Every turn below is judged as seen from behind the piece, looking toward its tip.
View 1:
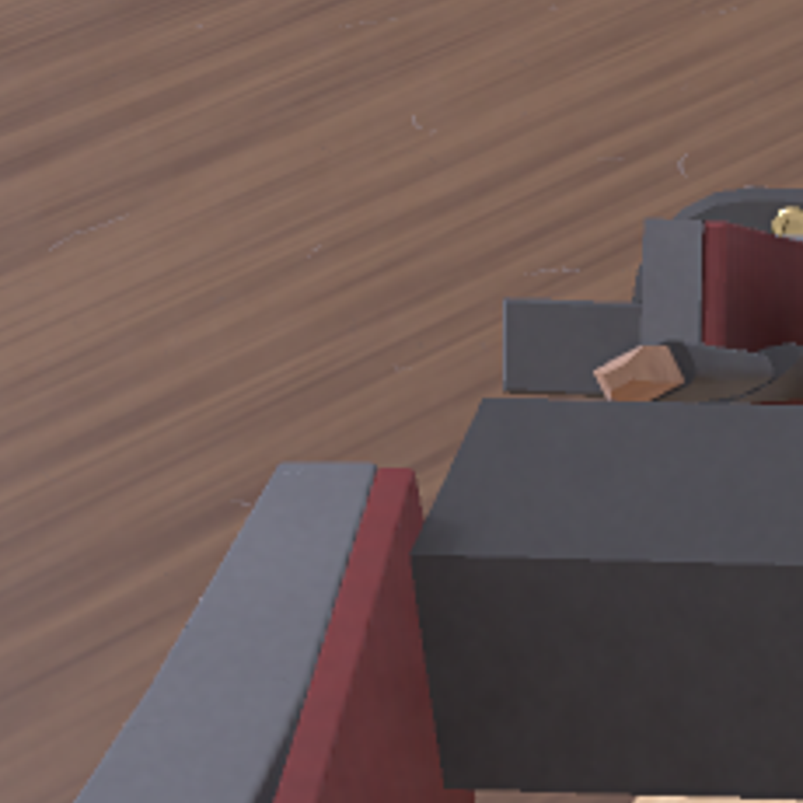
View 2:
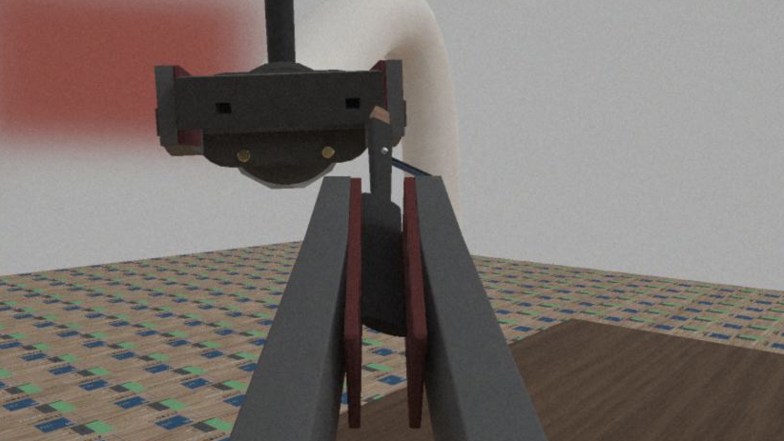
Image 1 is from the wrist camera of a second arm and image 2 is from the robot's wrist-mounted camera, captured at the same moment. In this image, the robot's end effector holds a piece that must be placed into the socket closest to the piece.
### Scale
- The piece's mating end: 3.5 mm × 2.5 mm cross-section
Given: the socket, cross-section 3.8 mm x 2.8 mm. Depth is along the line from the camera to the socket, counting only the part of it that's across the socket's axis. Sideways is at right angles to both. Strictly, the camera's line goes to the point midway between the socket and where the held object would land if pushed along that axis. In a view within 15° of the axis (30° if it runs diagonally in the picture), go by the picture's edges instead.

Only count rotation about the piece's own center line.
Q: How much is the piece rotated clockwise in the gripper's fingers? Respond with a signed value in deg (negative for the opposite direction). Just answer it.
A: +29
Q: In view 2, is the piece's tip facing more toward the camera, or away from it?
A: away
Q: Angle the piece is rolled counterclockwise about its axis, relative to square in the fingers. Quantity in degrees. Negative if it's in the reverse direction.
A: -29
